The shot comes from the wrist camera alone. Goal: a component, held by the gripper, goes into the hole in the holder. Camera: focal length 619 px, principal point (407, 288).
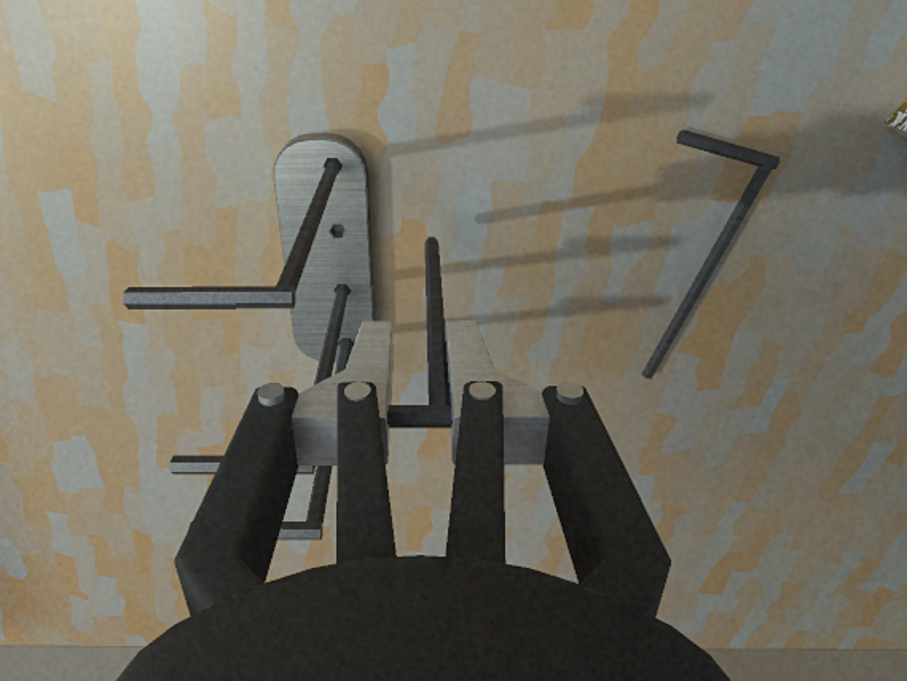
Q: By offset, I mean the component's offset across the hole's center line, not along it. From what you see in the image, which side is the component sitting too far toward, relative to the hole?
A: The right
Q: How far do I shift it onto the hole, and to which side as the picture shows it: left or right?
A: 28.3 mm to the left
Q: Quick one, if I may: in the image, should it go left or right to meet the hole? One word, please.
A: left
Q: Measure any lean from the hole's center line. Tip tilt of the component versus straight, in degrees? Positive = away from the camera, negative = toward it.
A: +2.1°
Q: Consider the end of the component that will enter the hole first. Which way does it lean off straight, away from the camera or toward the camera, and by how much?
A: Away from the camera, 2.1°
